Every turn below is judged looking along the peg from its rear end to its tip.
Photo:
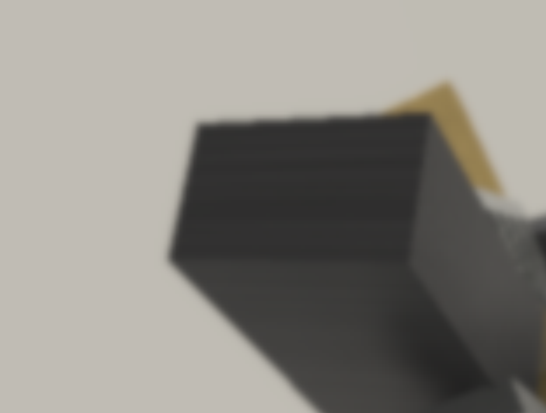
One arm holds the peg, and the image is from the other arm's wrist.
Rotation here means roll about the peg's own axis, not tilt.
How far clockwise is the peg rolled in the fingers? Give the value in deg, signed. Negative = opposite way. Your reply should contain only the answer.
-26
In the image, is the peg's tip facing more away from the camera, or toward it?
toward
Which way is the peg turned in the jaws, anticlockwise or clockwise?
anticlockwise
